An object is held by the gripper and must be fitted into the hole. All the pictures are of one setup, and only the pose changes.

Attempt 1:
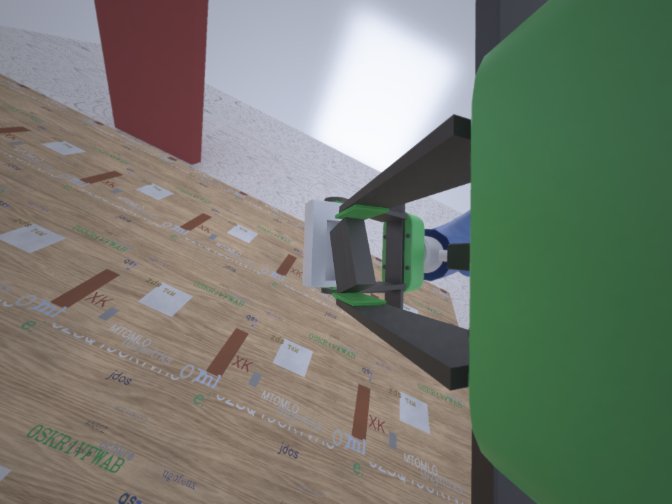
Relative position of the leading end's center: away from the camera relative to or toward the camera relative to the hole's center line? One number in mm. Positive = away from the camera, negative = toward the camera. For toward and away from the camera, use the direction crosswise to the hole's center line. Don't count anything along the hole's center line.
-0.8
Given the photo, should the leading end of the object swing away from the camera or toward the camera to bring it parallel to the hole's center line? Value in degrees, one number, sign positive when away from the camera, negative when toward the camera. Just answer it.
+4
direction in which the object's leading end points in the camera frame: [-0.45, 0.37, 0.81]

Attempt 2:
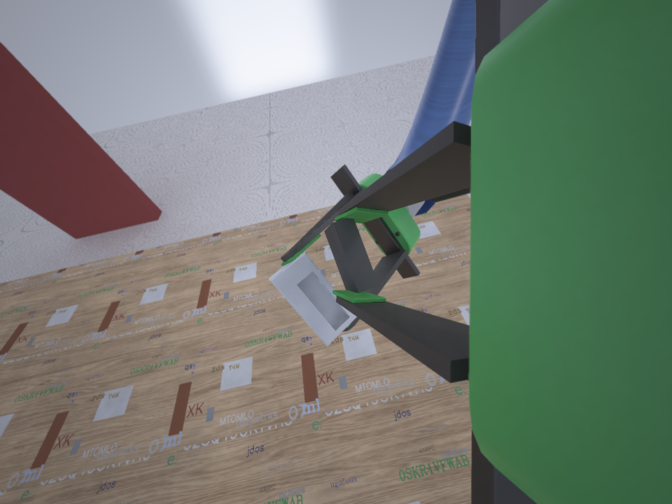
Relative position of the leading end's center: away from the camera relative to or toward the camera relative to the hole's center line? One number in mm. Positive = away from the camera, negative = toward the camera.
+1.9
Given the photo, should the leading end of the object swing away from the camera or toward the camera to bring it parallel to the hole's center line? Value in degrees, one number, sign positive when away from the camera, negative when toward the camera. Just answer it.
-6
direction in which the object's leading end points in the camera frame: [-0.26, 0.13, 0.96]

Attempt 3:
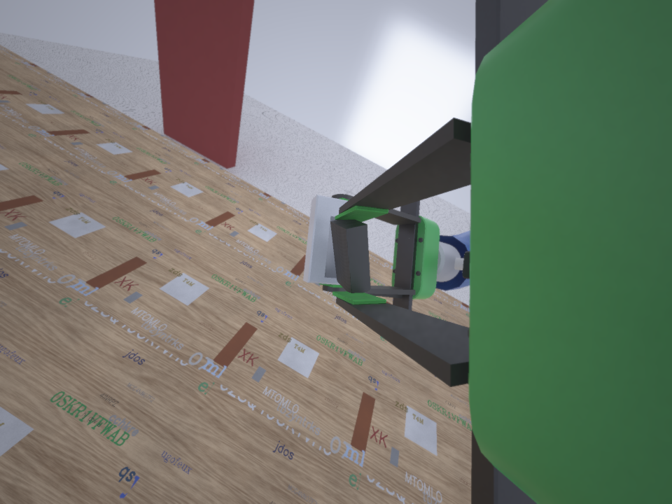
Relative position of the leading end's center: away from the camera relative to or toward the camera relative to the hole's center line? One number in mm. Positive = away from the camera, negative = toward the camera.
+0.3
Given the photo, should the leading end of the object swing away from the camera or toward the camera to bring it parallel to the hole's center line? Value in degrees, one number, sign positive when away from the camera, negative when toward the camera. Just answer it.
+3
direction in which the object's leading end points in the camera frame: [-0.39, -0.30, 0.87]

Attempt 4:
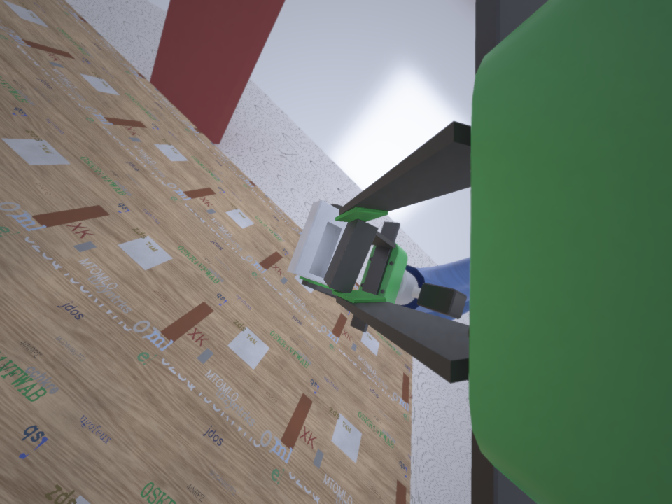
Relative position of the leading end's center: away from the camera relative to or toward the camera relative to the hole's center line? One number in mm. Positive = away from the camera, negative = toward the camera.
-1.2
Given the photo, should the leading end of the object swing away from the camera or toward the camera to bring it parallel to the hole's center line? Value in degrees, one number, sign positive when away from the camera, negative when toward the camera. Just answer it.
-17
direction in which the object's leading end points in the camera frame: [-0.20, -0.08, 0.98]

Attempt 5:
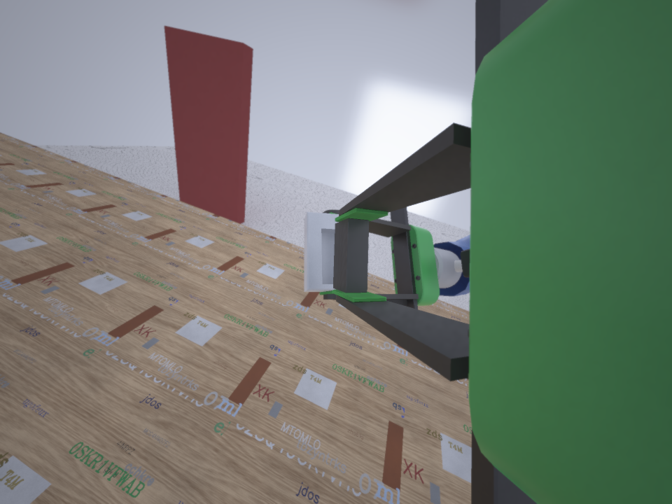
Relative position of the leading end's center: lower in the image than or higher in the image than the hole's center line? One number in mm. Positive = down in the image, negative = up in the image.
+5.4
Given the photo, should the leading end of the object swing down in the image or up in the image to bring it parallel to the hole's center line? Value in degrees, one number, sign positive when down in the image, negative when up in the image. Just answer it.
+12
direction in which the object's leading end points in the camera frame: [-0.34, 0.03, 0.94]

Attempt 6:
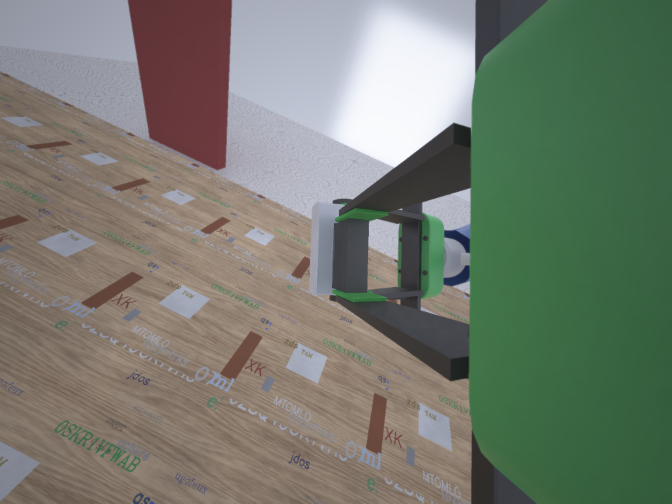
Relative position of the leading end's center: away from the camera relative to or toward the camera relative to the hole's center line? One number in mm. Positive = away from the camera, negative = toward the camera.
0.0
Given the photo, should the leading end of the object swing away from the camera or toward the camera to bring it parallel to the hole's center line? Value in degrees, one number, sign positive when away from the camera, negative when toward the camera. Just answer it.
0
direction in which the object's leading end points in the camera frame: [-0.34, 0.03, 0.94]

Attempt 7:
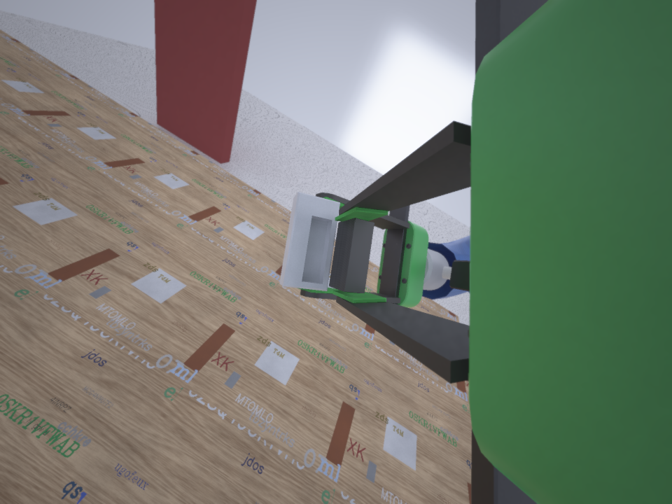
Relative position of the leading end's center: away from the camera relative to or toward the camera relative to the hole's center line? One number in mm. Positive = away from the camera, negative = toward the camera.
+16.6
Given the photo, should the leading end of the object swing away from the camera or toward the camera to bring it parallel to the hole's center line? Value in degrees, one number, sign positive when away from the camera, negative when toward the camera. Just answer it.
+3
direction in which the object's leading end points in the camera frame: [-0.41, 0.00, 0.91]

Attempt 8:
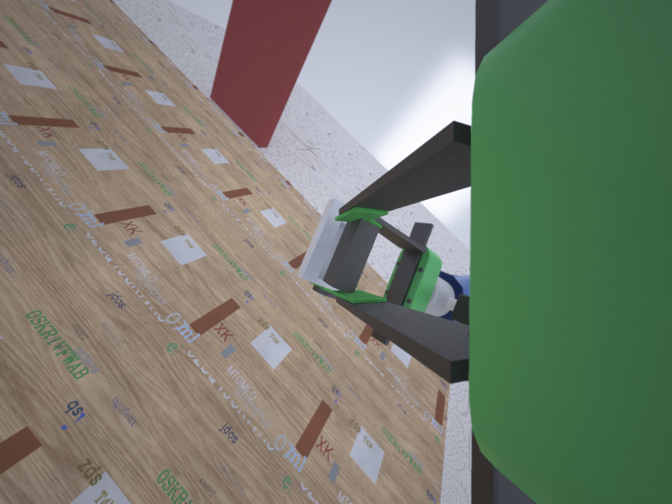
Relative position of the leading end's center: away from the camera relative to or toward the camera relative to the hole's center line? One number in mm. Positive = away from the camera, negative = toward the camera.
-0.1
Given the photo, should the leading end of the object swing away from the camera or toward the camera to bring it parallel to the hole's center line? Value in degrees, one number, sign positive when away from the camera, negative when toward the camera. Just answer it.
0
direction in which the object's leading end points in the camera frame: [-0.31, -0.05, 0.95]
